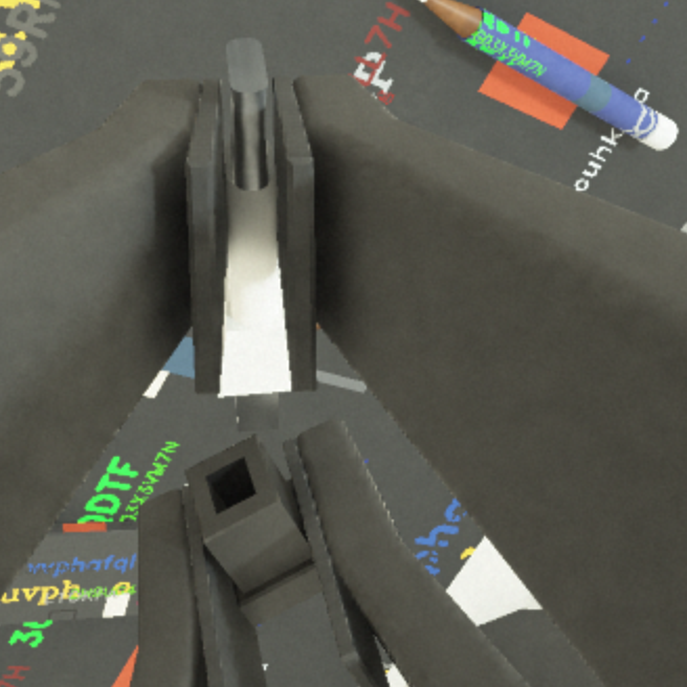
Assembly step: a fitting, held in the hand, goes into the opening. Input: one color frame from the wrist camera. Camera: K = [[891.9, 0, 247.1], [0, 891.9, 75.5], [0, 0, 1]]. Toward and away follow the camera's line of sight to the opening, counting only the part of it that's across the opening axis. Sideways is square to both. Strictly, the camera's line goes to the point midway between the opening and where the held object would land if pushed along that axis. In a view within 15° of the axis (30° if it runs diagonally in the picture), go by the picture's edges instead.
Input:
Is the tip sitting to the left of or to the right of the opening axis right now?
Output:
Right

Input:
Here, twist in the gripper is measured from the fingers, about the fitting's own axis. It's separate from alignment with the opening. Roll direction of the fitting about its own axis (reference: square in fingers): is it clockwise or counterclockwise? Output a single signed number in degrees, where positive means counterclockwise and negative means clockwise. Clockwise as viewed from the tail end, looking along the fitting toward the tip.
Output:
4

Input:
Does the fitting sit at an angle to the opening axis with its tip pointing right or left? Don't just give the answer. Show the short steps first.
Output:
Tip at [256, 413]
50 mm back along its center line: [249, 174]
If it were straight, that would be at [123, 194]
The difference has a component of 112.8 px right
At about 8.05 px/mm, that's 112.8 / 8.05 = 14.0 mm
Its tail end leans asin(14.0 / 50) = 16° that way, so its tip points left
Final answer: Left

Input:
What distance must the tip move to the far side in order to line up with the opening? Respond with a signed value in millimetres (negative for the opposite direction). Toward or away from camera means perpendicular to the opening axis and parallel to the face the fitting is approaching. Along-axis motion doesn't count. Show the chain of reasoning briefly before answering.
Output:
Tip at [256, 413], opening at [230, 485]
Gap along the axis ≈ 7.4 mm
Pushed straight in, it lands at [271, 438]
Its miss has a component of 11.9 px to the far side
Scale that way ≈ 5.43 px/mm
Offset = 11.9 / 5.43 = 2.2 mm
Final answer: -2.2

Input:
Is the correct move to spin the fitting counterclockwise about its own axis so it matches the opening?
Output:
Yes

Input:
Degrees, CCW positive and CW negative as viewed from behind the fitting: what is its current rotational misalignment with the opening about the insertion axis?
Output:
-13°
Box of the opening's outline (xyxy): [205, 456, 256, 514]
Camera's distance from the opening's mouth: 15.4 cm
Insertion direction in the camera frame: [0.34, 0.76, 0.56]
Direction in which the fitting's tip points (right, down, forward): [0.02, 0.81, 0.58]
